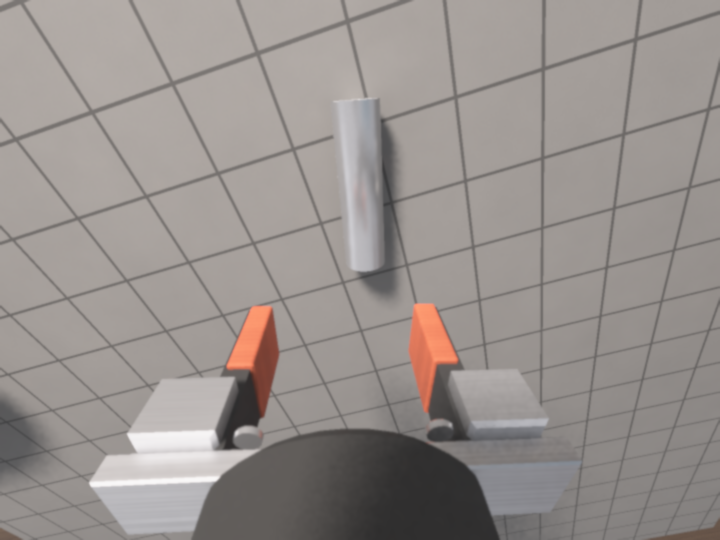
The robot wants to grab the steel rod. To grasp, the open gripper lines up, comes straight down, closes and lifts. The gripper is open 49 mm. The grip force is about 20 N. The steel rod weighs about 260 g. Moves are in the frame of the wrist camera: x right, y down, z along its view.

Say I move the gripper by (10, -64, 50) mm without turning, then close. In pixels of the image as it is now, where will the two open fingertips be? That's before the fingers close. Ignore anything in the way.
(321, 190) and (413, 190)

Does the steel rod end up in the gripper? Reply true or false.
true

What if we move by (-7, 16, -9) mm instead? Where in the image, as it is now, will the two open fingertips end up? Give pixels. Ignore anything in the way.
(248, 384) and (393, 380)

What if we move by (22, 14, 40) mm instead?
(342, 343) and (441, 341)
